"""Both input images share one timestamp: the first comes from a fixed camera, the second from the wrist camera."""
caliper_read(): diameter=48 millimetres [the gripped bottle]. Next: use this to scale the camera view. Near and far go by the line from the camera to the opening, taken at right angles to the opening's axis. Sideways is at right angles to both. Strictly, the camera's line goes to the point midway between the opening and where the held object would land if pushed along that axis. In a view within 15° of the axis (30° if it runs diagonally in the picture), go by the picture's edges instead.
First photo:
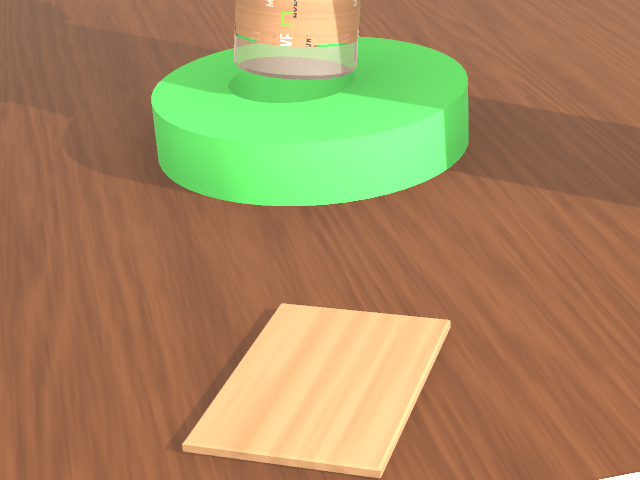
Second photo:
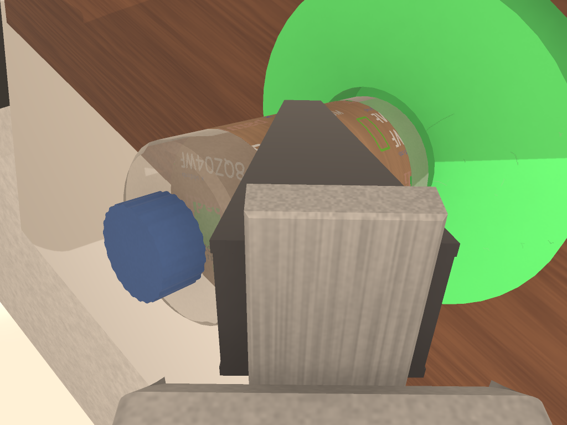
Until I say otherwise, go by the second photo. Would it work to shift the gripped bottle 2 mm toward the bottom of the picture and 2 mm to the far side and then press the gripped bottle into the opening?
No. That move goes the wrong way. Swing the gripped bottle's back end 8° toward the bottom of the picture and 5° to the far side, pivoting on its leading end. Move the gripped bottle 2 mm toward the top of the picture and 2 mm to the far side. Then guide it straight in.
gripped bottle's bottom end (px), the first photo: (295, 67)
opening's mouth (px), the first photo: (291, 81)
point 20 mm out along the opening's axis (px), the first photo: (288, 32)
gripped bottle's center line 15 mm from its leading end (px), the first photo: (296, 29)
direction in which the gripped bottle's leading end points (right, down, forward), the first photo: [-0.05, 0.95, 0.32]
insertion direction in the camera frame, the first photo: [0.06, 0.90, 0.43]
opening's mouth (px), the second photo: (371, 154)
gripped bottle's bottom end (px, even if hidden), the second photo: (369, 163)
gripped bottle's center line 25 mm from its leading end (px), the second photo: (326, 180)
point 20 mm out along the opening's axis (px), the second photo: (339, 175)
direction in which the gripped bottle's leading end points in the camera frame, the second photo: [0.67, -0.28, 0.69]
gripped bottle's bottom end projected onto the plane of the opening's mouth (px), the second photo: (378, 157)
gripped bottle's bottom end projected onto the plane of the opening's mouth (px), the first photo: (296, 83)
